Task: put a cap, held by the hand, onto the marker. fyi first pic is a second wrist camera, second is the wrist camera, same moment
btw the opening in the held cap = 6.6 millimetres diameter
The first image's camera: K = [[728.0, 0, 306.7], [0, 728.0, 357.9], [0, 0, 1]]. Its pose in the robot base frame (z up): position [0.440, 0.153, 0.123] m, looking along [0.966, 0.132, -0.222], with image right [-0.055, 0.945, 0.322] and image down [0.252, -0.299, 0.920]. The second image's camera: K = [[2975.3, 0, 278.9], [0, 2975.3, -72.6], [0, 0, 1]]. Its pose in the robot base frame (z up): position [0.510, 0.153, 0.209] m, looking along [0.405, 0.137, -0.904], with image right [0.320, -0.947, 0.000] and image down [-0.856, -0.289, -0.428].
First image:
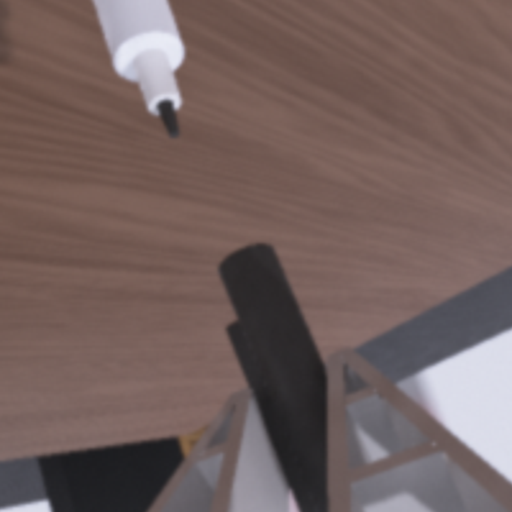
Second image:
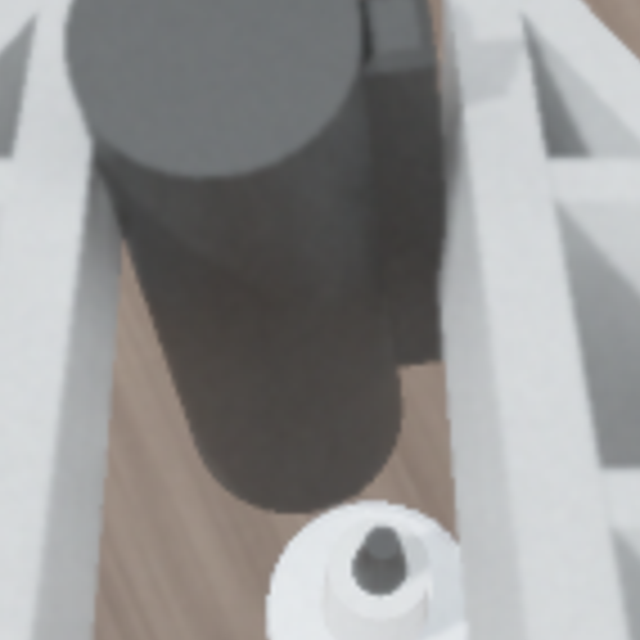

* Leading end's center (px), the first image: [245, 258]
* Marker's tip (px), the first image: [174, 134]
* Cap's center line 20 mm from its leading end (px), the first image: [294, 374]
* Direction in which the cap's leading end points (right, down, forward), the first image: [-0.38, -0.89, 0.24]
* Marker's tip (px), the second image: [382, 541]
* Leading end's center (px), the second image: [296, 410]
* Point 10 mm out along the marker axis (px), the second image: [389, 492]
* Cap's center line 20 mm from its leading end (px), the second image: [263, 264]
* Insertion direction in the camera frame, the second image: [0.00, 0.43, 0.90]
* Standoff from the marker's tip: 25.0 mm
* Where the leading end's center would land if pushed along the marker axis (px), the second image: [293, 546]
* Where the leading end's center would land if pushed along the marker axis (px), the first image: [199, 122]

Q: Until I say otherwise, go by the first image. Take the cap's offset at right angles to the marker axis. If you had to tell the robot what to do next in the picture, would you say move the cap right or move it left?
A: I'd say move it left.

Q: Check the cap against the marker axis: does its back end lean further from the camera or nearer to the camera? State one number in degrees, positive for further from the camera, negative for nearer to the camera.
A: -1

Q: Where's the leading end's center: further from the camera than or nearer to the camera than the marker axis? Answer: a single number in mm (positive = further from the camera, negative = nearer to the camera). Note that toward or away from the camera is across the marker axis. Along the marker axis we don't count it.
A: -1.4

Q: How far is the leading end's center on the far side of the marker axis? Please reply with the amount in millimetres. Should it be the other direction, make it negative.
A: -1.4

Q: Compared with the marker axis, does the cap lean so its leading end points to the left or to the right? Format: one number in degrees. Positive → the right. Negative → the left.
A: -4

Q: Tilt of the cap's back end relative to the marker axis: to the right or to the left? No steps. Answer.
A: Right

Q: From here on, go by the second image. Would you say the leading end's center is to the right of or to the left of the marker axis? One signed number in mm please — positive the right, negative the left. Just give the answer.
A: -4.6

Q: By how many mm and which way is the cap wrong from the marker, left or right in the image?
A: 4.6 mm left

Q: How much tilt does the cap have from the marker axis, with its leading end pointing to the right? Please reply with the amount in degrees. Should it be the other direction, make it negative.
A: 4

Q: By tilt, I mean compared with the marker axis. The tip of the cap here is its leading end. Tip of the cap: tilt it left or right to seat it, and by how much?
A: Left by 4°

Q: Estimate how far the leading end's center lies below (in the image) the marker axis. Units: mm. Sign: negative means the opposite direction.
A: 0.2
